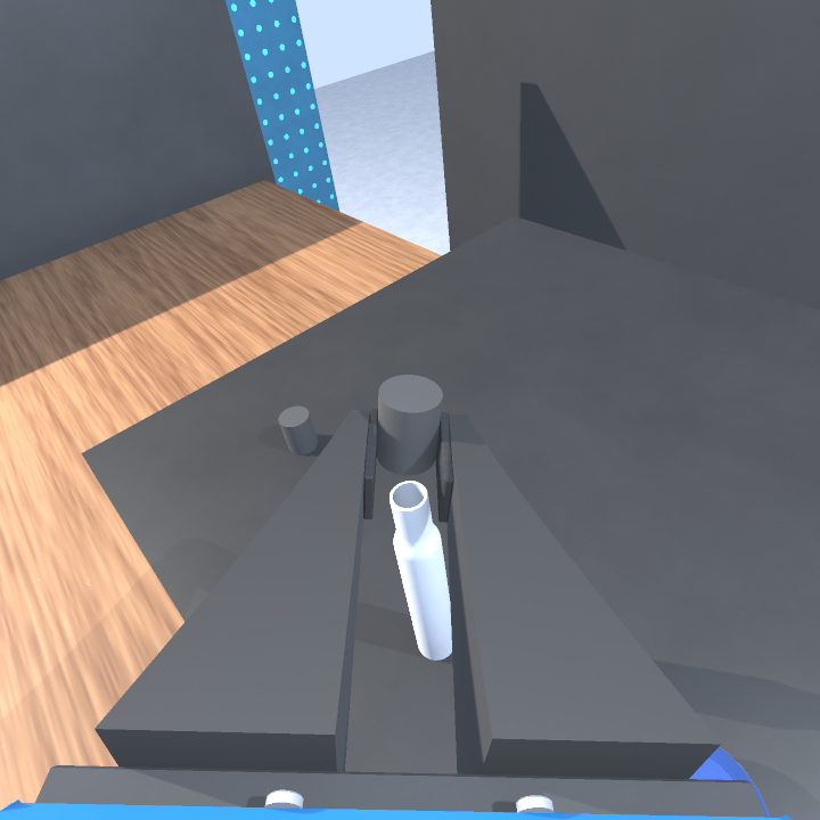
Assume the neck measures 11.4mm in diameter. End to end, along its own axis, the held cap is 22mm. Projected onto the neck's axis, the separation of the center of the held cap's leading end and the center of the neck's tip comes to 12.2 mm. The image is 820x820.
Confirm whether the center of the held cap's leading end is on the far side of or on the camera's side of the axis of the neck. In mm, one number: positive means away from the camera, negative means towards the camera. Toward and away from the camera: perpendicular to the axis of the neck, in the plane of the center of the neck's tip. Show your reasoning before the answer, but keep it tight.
Bottom at (406, 455), neck at (408, 495)
Gap along the axis ≈ 12.2 mm
Pushed straight on, it lands at (411, 483)
Its miss has a component of 11.0 px away from the camera
Scale that way ≈ 2.63 px/mm
Offset = 11.0 / 2.63 = 4.2 mm
Answer: 4.2
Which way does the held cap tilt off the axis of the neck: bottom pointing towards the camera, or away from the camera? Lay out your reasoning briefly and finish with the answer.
If it were straight, the held cap would be seen about 44° from end-on
It's seen about 47° from end-on
Its back end leans 47 - 44 = 3° away from the camera, so its bottom points towards the camera
Answer: towards
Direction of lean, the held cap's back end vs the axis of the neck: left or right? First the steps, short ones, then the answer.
Bottom at (406, 455)
20 mm back along its center line: (410, 398)
If it were straight, that would be at (396, 402)
The difference has a component of 14.4 px right
At about 3.87 px/mm, that's 14.4 / 3.87 = 3.7 mm
Its back end leans asin(3.7 / 20) = 11° that way, so its bottom points left
Answer: right
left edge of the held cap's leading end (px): (376, 457)
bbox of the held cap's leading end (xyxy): [376, 436, 435, 476]
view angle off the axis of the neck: 40°
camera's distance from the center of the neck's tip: 16.6 cm
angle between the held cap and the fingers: 90°
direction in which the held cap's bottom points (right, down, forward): [-0.06, 0.79, 0.61]
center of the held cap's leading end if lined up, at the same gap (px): (403, 467)
